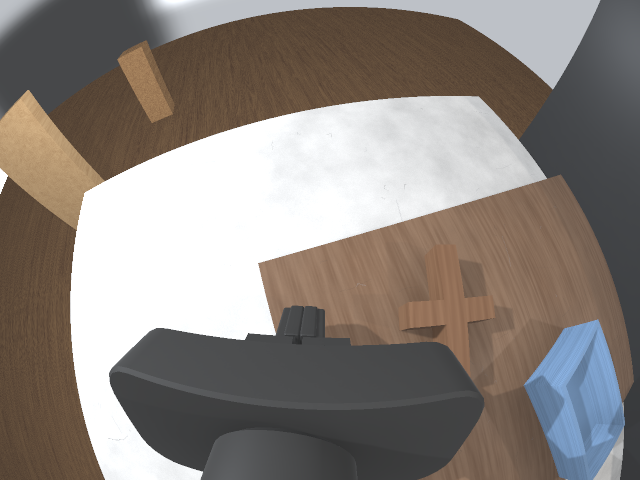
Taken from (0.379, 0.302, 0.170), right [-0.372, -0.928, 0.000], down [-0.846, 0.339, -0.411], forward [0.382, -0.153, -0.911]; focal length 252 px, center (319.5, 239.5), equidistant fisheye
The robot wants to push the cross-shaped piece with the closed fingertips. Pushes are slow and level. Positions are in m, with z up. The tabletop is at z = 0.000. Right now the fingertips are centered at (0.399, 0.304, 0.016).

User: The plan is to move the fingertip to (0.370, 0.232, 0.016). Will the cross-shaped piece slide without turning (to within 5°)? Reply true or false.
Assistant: true

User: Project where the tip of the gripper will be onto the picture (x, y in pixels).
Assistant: (426, 312)

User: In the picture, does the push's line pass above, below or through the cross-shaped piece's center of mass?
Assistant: Through it
